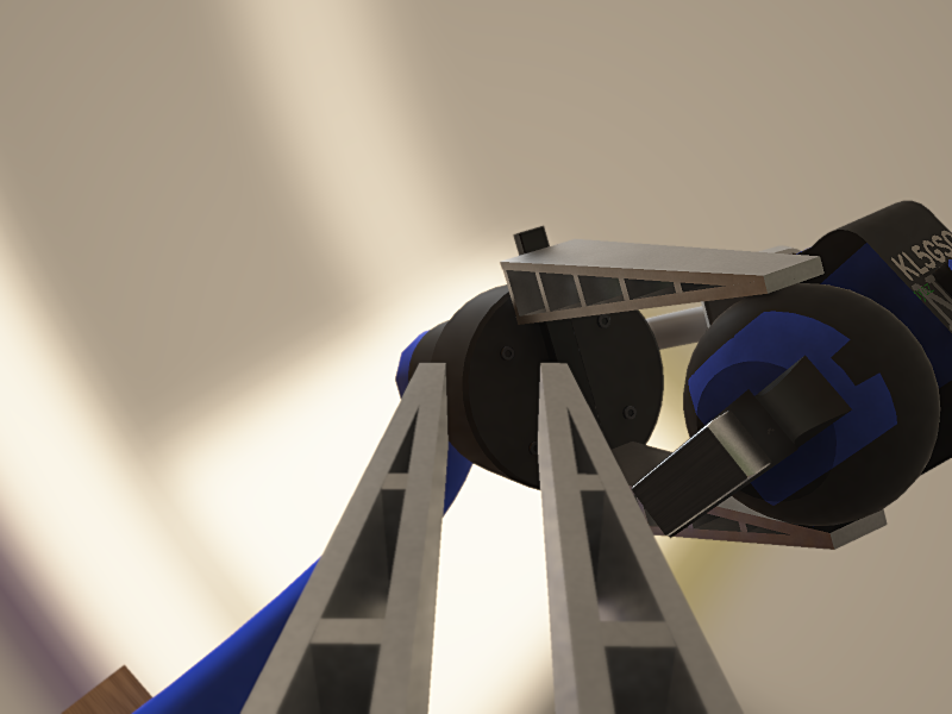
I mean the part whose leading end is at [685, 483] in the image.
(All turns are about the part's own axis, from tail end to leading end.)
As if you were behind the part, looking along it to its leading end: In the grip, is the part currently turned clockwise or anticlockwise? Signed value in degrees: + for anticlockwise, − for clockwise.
-29.2
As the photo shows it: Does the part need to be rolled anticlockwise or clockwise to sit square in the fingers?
clockwise
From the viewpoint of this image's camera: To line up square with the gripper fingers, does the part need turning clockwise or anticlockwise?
clockwise
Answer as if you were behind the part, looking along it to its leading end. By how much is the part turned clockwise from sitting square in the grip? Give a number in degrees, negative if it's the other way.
29.2
